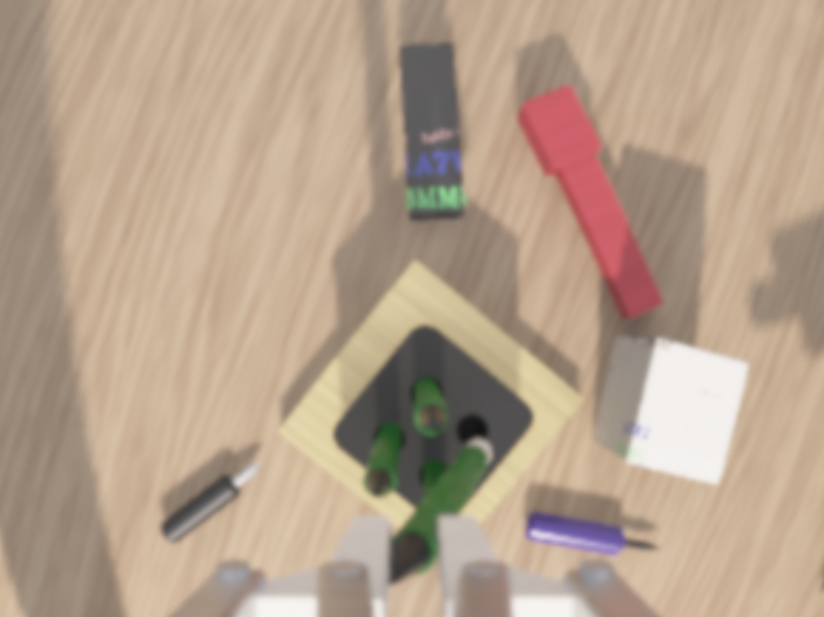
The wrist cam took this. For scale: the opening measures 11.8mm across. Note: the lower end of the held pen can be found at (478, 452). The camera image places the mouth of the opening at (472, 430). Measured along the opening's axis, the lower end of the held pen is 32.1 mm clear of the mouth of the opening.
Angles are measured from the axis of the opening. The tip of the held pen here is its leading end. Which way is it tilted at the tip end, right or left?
right

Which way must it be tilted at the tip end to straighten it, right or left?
left

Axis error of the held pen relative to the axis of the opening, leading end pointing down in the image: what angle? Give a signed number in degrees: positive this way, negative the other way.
0

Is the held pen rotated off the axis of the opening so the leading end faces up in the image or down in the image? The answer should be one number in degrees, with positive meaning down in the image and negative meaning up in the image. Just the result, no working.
0

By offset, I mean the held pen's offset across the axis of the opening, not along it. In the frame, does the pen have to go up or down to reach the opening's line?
It has to go up in the frame.

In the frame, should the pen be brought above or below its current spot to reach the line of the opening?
Above

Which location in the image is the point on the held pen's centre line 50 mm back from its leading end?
(460, 479)

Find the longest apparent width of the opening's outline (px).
33 px

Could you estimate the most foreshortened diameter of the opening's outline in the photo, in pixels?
32 px

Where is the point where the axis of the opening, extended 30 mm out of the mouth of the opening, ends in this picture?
(478, 441)

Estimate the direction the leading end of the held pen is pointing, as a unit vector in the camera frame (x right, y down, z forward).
[0.17, -0.16, 0.97]

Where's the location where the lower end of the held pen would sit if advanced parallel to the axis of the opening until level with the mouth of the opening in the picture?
(471, 439)

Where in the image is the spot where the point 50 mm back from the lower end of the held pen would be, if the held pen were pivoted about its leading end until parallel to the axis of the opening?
(493, 480)
